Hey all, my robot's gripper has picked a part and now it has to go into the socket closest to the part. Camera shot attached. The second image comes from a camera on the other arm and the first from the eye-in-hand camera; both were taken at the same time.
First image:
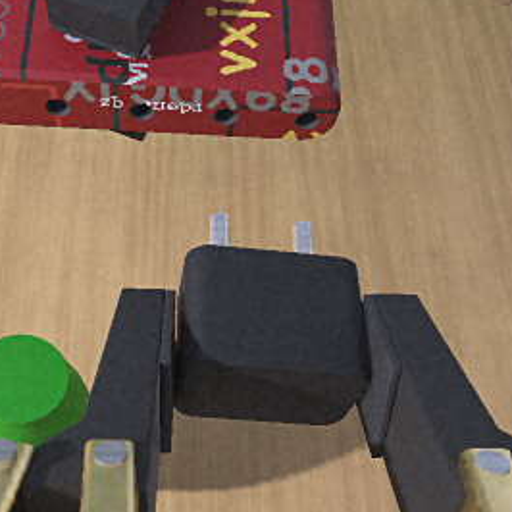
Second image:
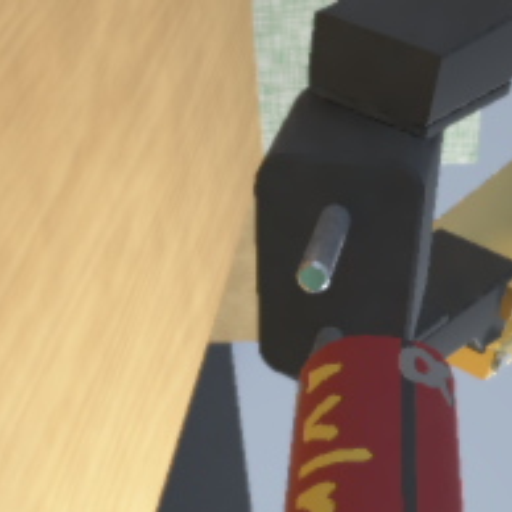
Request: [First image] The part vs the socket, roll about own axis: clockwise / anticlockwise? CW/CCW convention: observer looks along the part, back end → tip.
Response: Clockwise
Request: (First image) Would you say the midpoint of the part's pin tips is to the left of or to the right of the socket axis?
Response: Left
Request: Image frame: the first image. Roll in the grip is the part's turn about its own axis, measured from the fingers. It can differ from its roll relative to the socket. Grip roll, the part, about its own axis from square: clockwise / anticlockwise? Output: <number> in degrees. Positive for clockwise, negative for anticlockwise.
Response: 7
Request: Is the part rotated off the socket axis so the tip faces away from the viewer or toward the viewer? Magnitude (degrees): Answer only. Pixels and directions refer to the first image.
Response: Away, 8°
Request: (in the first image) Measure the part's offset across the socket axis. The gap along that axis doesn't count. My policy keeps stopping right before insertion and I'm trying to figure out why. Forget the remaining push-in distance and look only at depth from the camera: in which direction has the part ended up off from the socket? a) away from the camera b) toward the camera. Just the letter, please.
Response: a
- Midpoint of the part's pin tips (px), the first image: (261, 221)
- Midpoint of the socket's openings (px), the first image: (266, 118)
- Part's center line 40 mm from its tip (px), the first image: (267, 377)
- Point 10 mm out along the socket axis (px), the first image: (267, 154)
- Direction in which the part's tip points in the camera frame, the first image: [0.02, -0.85, 0.52]
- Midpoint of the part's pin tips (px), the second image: (311, 342)
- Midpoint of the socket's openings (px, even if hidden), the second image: (359, 448)
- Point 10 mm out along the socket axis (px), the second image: (360, 399)
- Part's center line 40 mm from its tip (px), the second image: (358, 211)
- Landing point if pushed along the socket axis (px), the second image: (300, 448)
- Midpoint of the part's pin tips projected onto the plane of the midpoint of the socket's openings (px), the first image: (258, 138)
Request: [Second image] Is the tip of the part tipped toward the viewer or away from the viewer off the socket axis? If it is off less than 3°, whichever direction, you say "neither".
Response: neither
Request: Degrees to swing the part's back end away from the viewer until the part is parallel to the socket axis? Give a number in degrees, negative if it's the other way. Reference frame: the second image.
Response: -1
